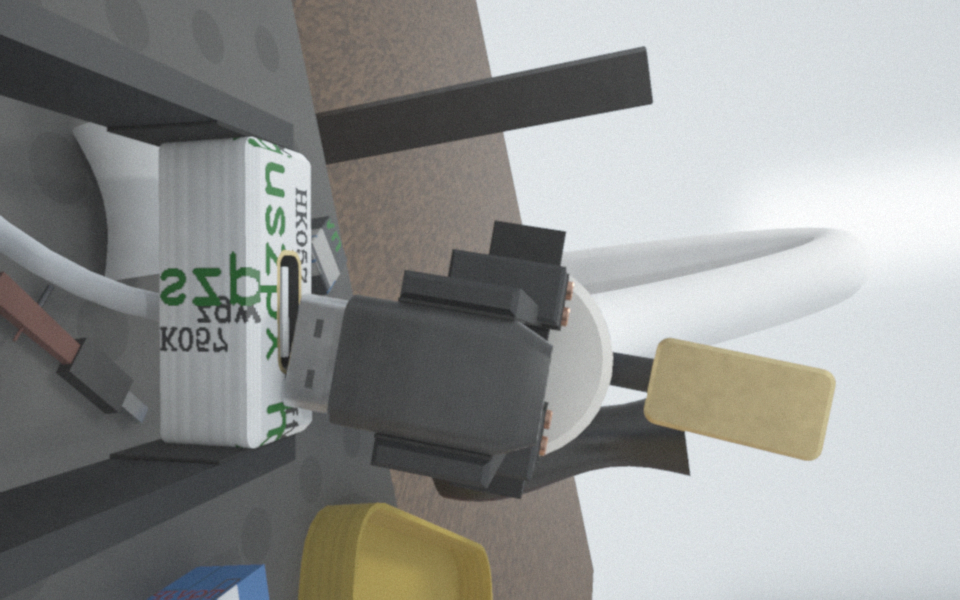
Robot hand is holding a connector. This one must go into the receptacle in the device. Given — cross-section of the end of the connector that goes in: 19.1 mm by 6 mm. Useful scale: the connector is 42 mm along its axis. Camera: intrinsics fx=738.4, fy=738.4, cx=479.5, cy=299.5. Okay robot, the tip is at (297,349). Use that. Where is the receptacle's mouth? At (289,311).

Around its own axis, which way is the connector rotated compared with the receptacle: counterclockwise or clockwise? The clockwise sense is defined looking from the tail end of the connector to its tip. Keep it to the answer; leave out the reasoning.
clockwise
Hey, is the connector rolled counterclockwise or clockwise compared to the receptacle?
clockwise
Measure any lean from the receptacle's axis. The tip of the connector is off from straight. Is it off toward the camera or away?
toward
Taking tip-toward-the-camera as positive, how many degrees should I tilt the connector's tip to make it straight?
-8.8 degrees
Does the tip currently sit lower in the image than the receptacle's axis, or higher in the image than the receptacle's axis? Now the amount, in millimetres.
lower, 6 mm
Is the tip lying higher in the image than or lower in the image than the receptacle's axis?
lower
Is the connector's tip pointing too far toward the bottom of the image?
No
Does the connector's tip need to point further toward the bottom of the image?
Yes
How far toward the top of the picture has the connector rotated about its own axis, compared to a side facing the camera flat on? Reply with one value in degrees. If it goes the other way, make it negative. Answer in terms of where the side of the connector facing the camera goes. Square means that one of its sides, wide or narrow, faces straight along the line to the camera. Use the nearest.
-4.6
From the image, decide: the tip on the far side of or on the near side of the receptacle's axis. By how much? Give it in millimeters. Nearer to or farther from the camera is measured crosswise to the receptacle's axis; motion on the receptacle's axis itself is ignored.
0 mm
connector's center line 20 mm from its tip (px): (411,369)
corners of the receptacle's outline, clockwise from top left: (279,254), (298,255), (299,366), (280,370)
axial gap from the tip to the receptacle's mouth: 2 mm
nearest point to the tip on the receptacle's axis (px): (299,311)
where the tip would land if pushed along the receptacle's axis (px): (287,348)
